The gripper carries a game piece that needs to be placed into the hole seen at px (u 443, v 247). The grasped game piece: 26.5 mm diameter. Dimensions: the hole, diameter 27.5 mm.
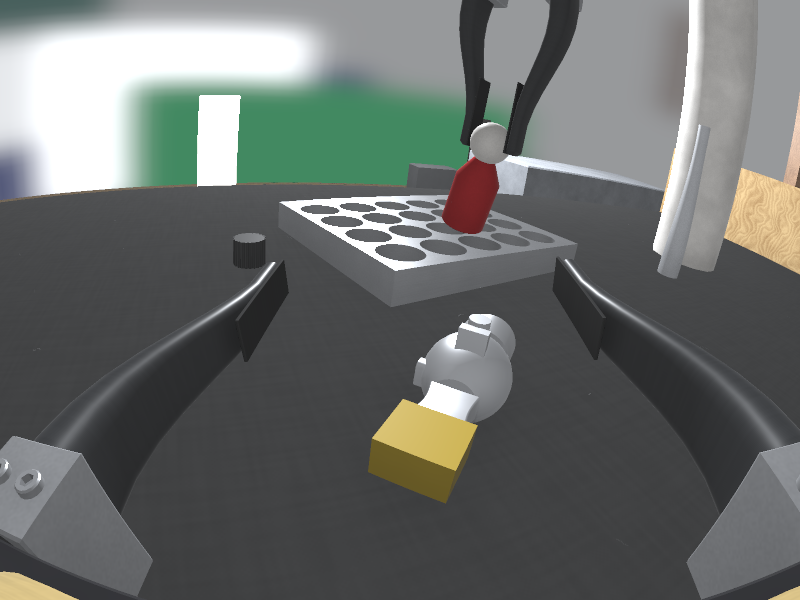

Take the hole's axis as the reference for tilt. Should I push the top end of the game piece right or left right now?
Left

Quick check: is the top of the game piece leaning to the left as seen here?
No.

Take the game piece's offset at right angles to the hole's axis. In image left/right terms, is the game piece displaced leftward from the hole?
No

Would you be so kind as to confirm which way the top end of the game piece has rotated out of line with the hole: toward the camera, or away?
Toward

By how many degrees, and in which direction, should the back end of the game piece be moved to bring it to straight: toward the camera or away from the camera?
13°, away from the camera

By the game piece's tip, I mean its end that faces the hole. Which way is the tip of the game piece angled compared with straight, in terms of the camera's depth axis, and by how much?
Away from the camera, 13°

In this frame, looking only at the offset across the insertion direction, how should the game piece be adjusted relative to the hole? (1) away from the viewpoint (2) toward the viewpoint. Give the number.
2

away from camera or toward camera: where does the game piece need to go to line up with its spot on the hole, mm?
toward camera, 21.7 mm

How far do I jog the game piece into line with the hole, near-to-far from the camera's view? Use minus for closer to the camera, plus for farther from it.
-21.7 mm
